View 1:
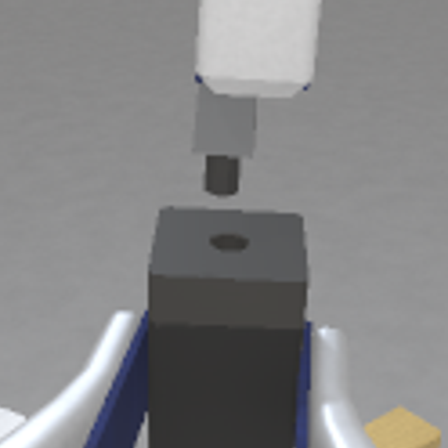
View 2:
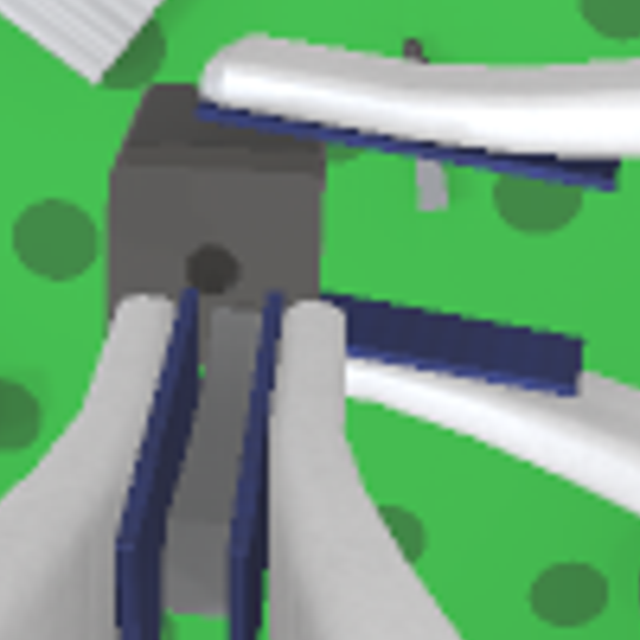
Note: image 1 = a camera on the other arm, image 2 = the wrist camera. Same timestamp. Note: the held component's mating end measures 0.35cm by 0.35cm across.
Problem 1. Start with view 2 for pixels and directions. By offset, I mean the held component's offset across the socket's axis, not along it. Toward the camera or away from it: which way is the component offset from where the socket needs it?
Away

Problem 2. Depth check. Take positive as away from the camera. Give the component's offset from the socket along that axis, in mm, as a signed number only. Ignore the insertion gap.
+0.8

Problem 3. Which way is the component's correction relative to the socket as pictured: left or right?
Left

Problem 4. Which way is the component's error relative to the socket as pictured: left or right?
Right

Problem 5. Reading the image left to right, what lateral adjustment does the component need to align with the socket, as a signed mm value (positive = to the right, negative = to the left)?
-3.1 mm
